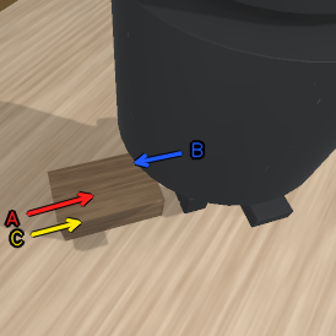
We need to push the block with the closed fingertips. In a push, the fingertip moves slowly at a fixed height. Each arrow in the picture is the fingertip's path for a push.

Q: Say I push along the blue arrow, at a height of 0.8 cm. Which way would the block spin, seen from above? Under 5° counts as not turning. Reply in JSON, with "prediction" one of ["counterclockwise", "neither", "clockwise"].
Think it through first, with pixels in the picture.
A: The push goes from (180, 153) to (136, 162).
In the picture, it goes mostly left.
The center of mass is at (106, 194).
The push's line passes above the center of mass.
Pushing left, above the center of mass, turns it counterclockwise.
Answer: {"prediction": "counterclockwise"}
